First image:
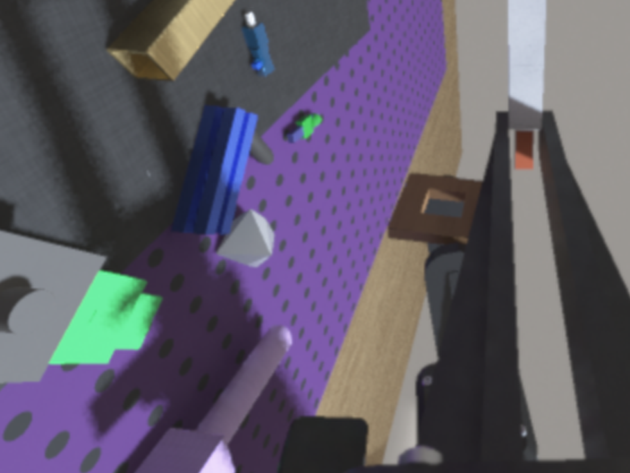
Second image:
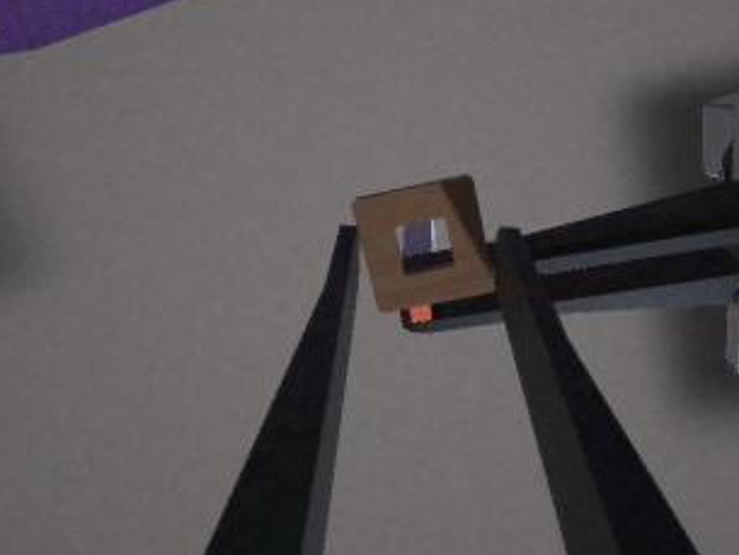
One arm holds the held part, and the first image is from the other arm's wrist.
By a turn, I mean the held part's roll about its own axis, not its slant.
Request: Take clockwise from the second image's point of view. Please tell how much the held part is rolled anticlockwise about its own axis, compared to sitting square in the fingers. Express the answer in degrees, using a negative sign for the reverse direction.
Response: +14
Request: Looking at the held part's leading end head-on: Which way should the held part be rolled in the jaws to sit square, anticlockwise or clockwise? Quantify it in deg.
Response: 14° anticlockwise
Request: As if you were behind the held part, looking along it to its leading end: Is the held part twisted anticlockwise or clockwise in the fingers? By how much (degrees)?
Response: 14° anticlockwise
